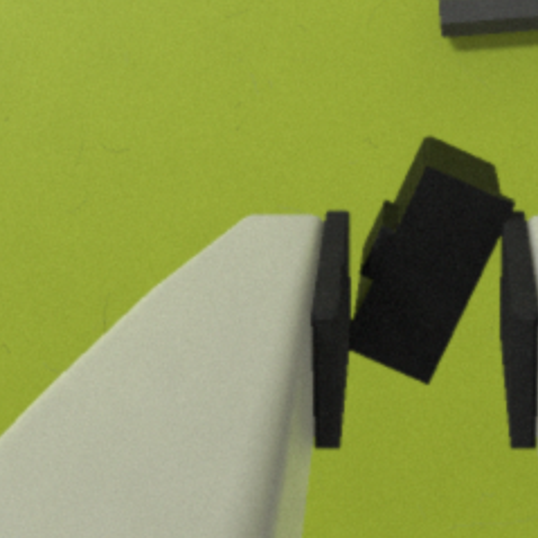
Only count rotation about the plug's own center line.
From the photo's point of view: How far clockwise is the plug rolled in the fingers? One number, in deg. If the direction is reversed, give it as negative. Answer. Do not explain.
25
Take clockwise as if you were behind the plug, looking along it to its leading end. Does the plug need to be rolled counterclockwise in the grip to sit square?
yes
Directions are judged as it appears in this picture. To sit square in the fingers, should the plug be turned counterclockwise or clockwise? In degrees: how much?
25° counterclockwise
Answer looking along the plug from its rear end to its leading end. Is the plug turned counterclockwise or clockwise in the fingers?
clockwise
